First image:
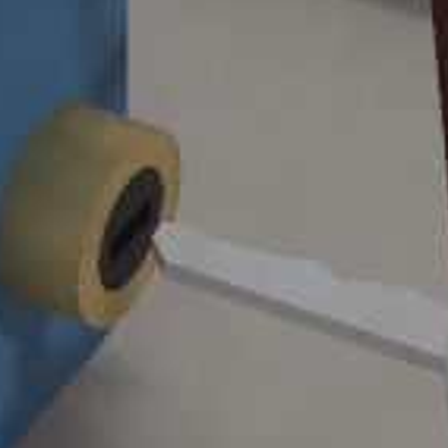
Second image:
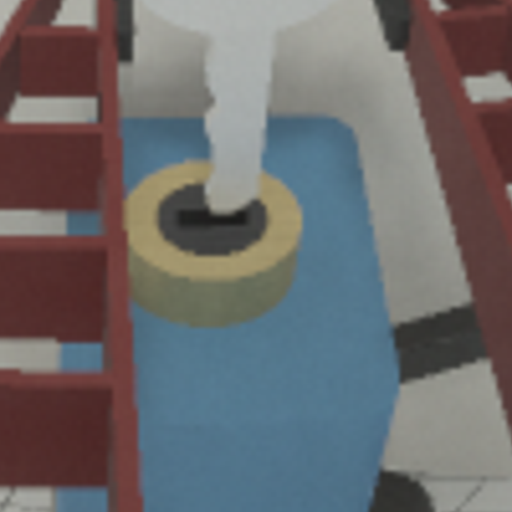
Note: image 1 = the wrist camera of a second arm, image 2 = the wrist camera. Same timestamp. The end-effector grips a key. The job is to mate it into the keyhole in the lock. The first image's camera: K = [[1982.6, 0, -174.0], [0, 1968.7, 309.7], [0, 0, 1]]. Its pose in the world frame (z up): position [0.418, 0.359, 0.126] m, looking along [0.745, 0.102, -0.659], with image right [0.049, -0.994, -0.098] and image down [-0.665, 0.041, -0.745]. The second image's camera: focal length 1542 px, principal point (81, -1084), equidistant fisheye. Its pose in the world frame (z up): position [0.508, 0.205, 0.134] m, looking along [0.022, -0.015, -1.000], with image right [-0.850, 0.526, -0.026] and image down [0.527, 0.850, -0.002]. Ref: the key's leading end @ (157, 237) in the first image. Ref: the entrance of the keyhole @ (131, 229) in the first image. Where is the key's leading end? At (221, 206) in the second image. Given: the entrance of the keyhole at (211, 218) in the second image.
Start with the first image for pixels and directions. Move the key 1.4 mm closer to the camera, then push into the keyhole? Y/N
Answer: No. That move goes the wrong way. Move the key 1.4 mm farther from the camera. Then guide it straight in.
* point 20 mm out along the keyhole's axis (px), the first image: (306, 289)
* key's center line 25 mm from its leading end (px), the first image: (384, 314)
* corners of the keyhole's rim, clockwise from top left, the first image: (151, 195), (151, 217), (110, 264), (110, 241)
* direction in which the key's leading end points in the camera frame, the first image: [-0.81, -0.32, 0.49]
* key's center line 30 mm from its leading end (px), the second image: (237, 42)
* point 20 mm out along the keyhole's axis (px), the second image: (221, 115)
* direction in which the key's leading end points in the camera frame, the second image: [-0.02, 1.00, 0.00]
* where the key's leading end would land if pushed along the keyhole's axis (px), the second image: (219, 223)
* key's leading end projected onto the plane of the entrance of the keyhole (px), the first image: (126, 226)
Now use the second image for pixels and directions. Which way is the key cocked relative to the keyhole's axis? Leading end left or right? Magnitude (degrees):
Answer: 0°
